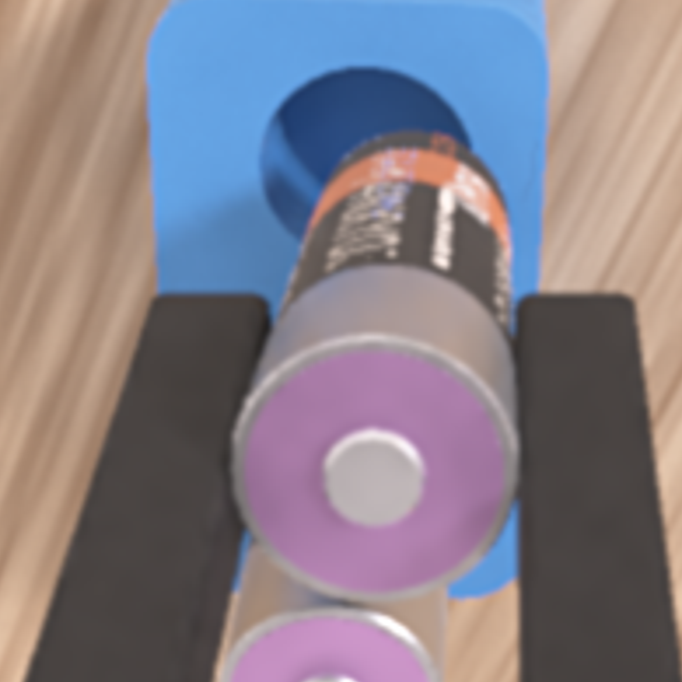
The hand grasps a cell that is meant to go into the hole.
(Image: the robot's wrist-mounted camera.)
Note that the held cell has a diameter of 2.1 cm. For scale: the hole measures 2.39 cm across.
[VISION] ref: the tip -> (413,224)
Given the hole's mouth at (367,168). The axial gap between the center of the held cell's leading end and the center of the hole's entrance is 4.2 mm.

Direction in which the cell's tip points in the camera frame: [-0.01, -0.27, 0.96]
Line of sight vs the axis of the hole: 22°
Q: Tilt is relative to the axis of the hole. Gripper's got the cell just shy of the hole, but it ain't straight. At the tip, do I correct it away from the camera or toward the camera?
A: Toward
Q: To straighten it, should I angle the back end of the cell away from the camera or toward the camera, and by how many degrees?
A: Away from the camera, 9 degrees
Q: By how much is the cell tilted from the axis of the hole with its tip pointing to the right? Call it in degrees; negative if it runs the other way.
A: +1
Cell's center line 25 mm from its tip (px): (402,291)
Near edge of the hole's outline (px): (380,67)
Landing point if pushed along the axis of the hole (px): (415,208)
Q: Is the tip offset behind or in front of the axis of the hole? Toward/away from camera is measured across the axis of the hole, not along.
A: Behind
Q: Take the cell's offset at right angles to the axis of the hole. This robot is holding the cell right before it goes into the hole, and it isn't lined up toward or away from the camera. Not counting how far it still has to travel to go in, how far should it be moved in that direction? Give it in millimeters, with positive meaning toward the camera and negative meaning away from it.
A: +4.0 mm
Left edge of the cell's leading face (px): (318,210)
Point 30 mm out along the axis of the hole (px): (346,286)
